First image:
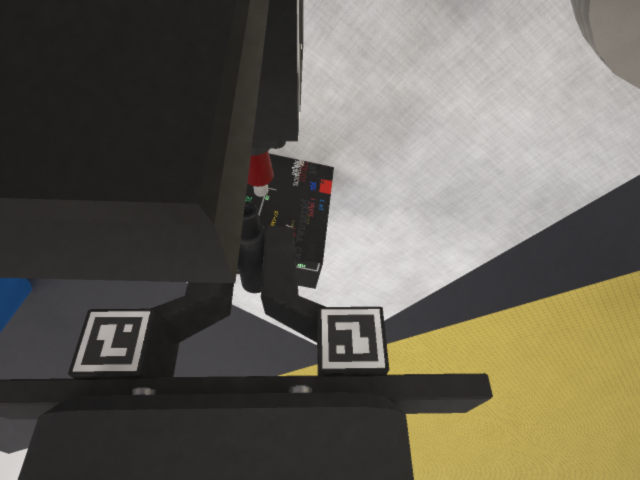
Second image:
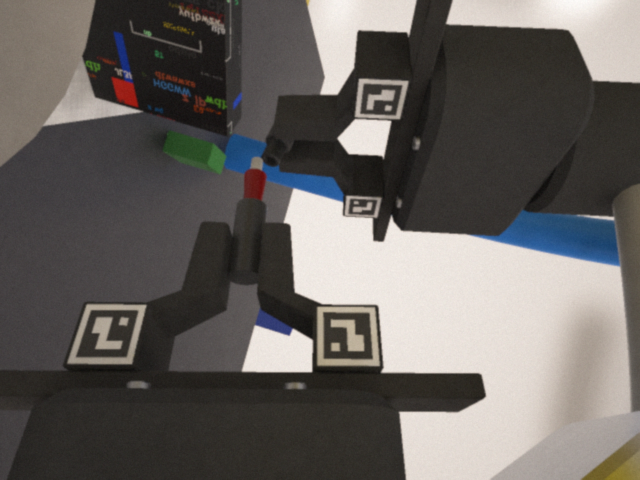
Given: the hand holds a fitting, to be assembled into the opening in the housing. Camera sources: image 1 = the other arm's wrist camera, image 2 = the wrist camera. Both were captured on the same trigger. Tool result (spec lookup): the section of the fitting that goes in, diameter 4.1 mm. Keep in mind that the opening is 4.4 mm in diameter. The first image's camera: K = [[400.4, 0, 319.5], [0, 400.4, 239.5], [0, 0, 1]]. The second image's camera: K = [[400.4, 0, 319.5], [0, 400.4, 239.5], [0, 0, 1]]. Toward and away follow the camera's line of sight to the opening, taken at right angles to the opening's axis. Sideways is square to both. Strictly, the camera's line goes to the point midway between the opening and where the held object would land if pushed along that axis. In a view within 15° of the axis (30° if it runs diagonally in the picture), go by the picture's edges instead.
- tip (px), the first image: (261, 191)
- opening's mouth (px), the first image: (245, 210)
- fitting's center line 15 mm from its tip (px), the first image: (256, 156)
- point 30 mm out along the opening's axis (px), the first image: (230, 115)
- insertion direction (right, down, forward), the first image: [-0.01, 0.72, 0.70]
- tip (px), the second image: (257, 160)
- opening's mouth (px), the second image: (269, 160)
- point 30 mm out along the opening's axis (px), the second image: (239, 223)
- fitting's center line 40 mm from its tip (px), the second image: (246, 254)
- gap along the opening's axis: 5.3 mm
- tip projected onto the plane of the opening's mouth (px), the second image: (262, 150)
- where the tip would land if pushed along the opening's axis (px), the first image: (262, 205)

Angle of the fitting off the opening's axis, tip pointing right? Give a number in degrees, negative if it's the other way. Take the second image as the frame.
-15

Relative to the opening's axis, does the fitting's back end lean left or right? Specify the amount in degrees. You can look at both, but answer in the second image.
right, 15°

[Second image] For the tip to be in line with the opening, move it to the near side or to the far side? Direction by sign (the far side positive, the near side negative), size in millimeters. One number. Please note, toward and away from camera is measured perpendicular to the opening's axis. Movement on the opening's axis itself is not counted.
+3.6

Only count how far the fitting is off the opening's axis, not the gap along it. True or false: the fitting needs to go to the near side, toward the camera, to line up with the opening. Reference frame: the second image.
False

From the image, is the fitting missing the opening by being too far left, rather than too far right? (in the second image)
Yes

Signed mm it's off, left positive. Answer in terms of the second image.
4.2 mm

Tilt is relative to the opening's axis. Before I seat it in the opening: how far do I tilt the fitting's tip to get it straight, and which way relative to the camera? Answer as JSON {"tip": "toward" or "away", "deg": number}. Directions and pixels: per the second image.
{"tip": "toward", "deg": 8}

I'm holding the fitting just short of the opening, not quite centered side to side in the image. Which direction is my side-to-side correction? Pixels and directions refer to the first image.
Leftward.

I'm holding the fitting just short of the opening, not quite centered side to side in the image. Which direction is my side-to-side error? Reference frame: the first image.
Rightward.
